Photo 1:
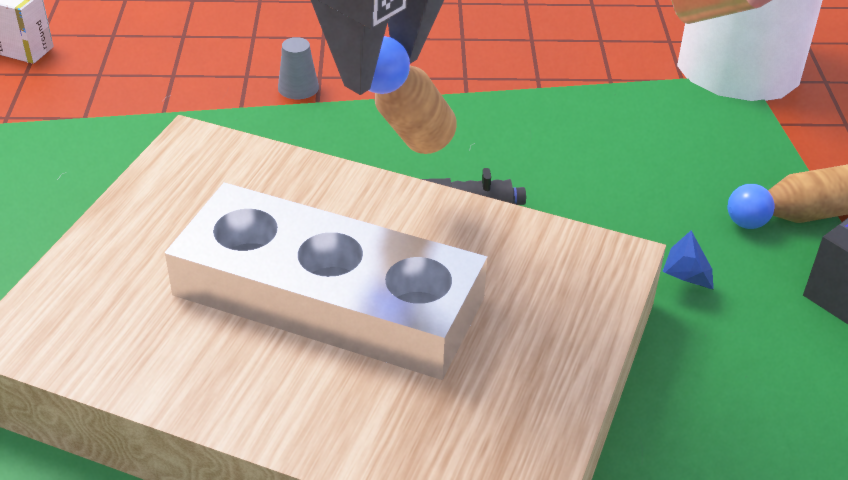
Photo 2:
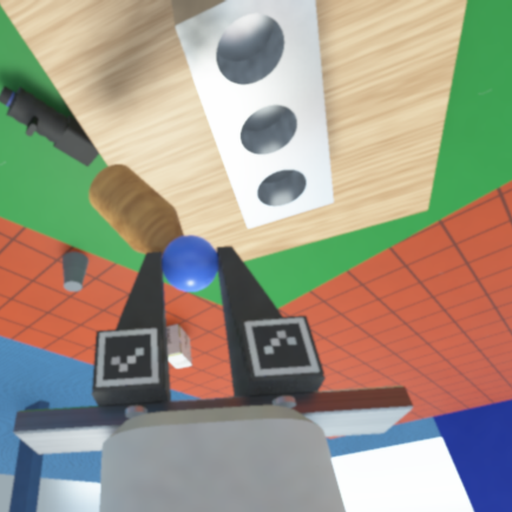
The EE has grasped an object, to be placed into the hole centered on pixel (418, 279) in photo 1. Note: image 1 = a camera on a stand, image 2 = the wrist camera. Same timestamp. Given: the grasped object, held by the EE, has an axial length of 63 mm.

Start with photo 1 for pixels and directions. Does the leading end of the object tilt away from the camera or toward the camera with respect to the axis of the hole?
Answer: Away

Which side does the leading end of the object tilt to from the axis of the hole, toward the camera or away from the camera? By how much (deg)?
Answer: Away, 28.0°

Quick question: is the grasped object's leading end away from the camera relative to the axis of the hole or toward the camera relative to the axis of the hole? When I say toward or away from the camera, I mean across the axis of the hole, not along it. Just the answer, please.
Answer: Away

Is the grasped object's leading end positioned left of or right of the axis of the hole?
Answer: Right

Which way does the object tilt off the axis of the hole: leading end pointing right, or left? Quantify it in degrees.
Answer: Right, 19.6°

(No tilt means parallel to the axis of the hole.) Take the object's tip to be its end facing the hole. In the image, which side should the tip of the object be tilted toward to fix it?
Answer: Left
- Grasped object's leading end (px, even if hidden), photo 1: [429, 128]
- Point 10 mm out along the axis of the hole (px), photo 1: [419, 259]
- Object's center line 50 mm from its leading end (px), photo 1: [384, 69]
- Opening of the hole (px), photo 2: [249, 52]
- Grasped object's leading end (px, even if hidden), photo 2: [111, 187]
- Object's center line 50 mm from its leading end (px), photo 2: [184, 258]
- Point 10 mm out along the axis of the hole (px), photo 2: [254, 66]
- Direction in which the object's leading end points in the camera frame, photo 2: [-0.58, -0.63, 0.51]
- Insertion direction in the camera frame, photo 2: [-0.04, -0.82, 0.57]
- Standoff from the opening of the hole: 14.9 mm
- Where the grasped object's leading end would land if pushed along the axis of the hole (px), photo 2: [112, 164]
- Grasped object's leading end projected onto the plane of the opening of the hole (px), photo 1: [429, 158]

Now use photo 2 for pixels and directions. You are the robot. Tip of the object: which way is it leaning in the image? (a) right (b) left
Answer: b
